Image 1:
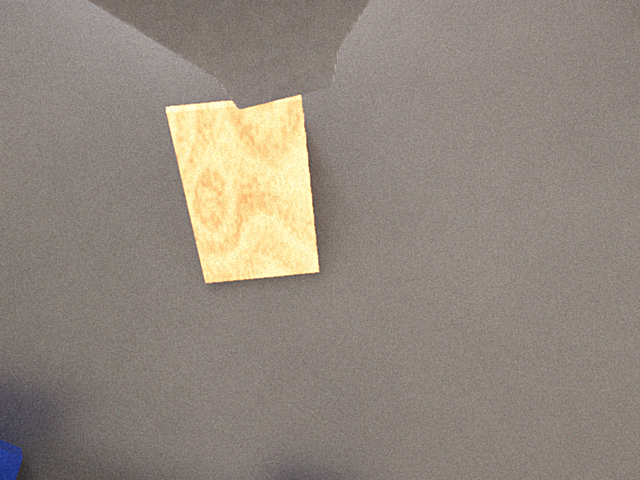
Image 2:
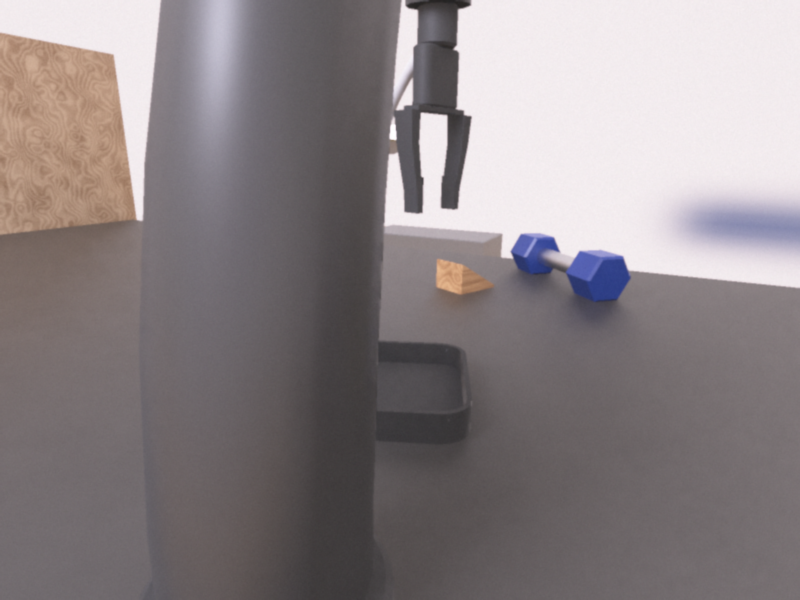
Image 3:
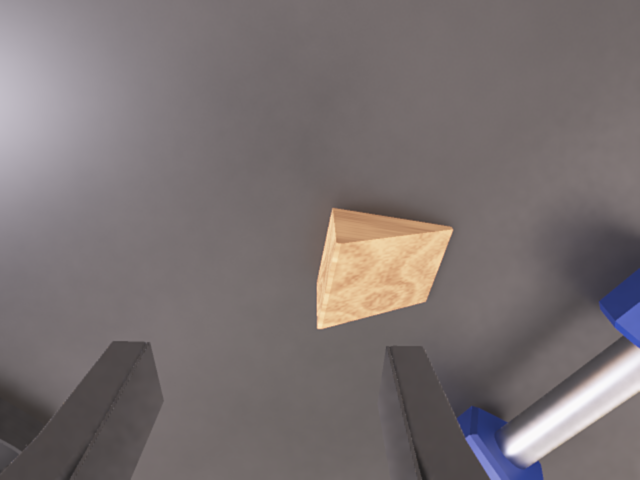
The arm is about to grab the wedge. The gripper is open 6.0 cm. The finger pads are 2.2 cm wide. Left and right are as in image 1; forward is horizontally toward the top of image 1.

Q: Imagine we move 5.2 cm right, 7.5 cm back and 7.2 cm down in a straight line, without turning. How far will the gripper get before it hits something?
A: All the way
